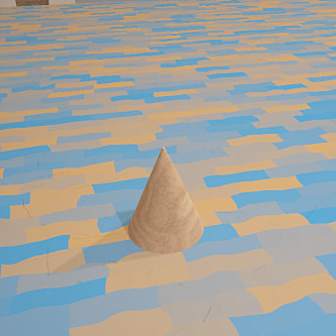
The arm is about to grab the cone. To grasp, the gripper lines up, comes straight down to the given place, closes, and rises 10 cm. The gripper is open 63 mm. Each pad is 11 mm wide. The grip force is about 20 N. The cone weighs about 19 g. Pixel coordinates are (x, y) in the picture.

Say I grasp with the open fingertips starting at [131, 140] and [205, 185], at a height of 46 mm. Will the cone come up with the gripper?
Yes
